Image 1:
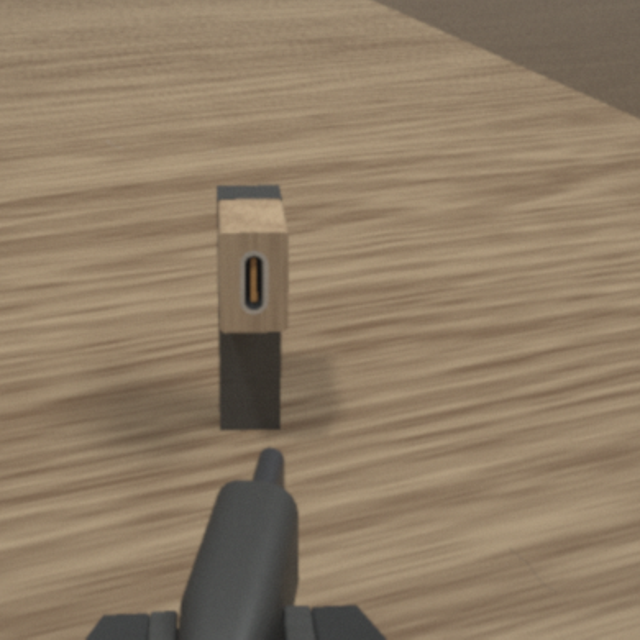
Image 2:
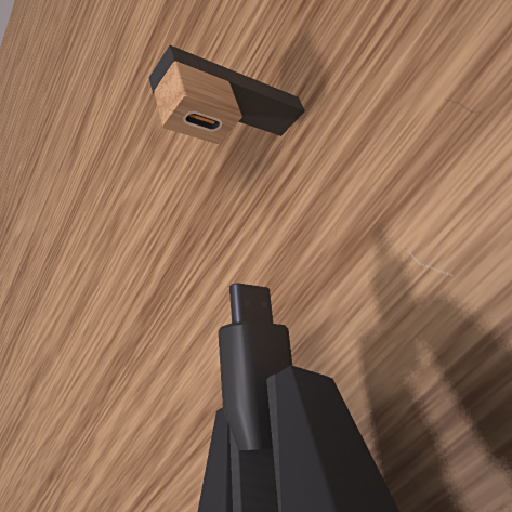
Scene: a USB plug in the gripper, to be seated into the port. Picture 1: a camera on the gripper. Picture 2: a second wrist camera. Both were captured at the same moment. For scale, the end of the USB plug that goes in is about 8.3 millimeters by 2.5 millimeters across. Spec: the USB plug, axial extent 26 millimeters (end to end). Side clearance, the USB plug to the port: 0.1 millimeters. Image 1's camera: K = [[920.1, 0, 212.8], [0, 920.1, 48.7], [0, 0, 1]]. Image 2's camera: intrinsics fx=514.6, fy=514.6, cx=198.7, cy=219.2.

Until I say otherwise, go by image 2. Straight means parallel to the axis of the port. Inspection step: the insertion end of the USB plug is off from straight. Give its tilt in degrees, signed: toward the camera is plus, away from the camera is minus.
9°
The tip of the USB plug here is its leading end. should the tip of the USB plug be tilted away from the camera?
yes
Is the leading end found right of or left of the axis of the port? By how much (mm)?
0.9 mm left
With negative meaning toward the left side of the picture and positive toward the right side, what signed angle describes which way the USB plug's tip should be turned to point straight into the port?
-12°
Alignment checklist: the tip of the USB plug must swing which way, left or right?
left
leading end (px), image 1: (272, 483)
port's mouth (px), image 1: (254, 283)
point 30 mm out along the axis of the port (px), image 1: (270, 421)
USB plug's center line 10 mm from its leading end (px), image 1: (252, 560)
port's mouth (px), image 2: (202, 121)
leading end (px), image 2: (249, 286)
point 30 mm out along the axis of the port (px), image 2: (239, 236)
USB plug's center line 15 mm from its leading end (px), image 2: (257, 376)
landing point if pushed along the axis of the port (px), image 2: (198, 122)
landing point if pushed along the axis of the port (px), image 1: (250, 278)
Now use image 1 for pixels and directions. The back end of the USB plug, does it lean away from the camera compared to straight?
No
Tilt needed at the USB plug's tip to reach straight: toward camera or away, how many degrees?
Toward, 3°
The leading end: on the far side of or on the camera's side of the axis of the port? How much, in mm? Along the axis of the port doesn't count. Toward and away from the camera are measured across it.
0.8 mm to the camera's side
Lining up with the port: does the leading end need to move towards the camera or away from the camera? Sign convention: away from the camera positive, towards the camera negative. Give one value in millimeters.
+0.8
